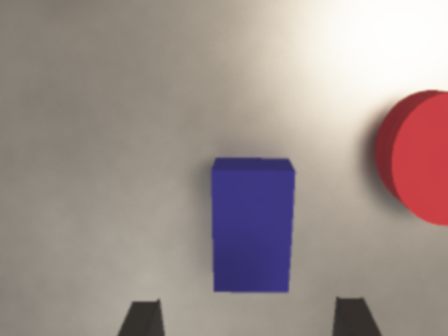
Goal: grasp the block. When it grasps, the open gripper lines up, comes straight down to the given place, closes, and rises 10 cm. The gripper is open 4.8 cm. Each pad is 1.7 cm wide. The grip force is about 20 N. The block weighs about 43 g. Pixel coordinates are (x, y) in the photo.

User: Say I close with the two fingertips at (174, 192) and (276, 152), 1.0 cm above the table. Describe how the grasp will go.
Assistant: A finger hits the block on the way in.
